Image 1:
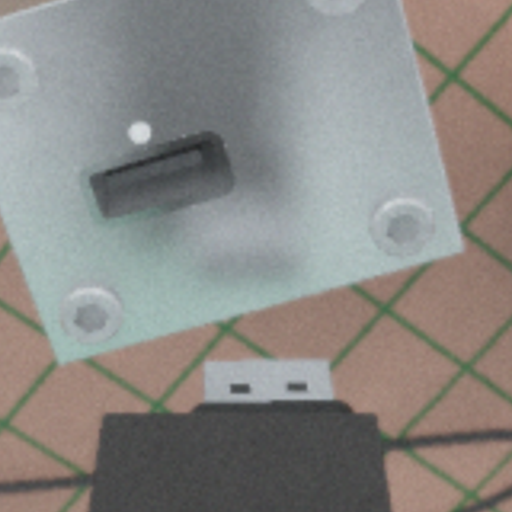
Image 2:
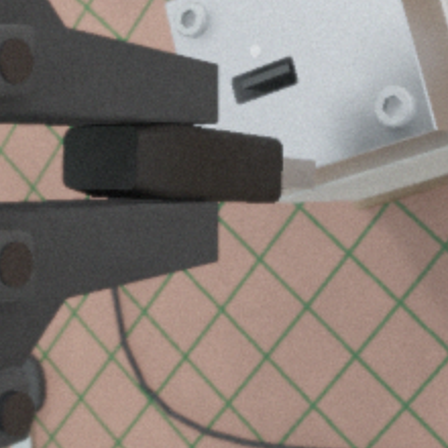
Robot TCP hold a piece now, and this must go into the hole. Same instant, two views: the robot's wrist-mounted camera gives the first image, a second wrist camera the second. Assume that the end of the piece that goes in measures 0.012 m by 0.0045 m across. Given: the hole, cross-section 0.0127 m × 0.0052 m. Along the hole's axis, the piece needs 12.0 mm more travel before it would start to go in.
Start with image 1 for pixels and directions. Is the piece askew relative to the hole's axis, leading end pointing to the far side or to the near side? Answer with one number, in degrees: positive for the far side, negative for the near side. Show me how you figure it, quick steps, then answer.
Leading end at x=266, y=379
10 mm back along its center line: x=270, y=432
If it were straight, that would be at x=274, y=435
The difference has a component of 3.6 px to the near side
At about 9.25 px/mm, that's 3.6 / 9.25 = 0.4 mm
Its rear end leans asin(0.4 / 10) = 2° that way, so its leading end points to the far side
So: 2

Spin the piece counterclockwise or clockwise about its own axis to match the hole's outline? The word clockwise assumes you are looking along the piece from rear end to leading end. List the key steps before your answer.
Across its leading end, its midline runs from x=203, y=380 to x=328, y=378
Matched to the hole, that would run from x=206, y=395 to x=326, y=363
So it's rolled about 16° clockwise
So: counterclockwise

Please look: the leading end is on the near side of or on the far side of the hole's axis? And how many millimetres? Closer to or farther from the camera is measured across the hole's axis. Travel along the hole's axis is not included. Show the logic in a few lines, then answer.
Image 1: leading end at x=266, y=379, hole at x=156, y=180
Image 2: leading end at x=281, y=174, hole at x=264, y=80
Let g be the gap along the axis, d the offset away from image 1's camera, and s the offset to the right in image 1
s ≈ 8.6 mm
In image 1 it looks 19.5 mm out along the axis: 0.4 g + 0.91 d - 0.06 s = 19.5
In image 2 it looks -5.2 mm out along the axis: 0.49 g - 0.23 d - 0.84 s = -5.2
Solving: g = 12.0 mm, d = 16.7 mm
So: far side, 16.7 mm
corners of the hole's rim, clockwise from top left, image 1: x=87, y=175, x=211, y=139, x=226, y=185, x=103, y=221
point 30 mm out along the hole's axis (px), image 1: x=162, y=327
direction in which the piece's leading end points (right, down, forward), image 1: [-0.03, -0.45, 0.89]
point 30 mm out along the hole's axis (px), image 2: x=164, y=63
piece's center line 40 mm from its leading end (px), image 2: x=119, y=159
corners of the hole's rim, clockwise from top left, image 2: x=230, y=78, x=292, y=54, x=299, y=83, x=236, y=106
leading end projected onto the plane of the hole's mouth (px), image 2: x=315, y=174
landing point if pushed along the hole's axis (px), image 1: x=257, y=320
